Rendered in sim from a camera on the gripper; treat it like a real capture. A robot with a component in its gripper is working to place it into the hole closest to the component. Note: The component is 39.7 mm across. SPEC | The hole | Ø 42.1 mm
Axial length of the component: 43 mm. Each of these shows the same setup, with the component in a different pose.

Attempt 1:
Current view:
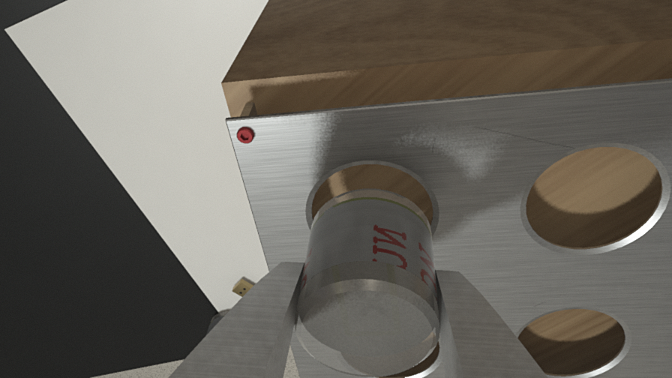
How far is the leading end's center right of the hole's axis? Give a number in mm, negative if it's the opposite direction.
0.0
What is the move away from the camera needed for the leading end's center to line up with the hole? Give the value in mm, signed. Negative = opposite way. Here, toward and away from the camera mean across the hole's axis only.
0.0
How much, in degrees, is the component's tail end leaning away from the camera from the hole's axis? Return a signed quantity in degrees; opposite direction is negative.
0.0
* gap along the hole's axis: 9.0 mm

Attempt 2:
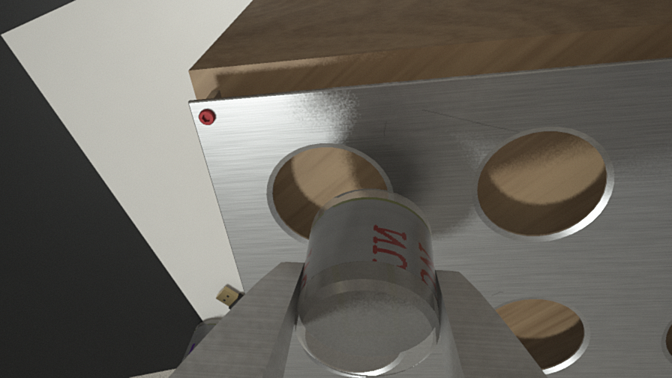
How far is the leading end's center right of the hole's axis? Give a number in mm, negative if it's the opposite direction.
15.6
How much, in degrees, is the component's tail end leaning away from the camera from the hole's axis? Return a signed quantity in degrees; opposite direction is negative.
3.4
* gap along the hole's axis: 16.3 mm
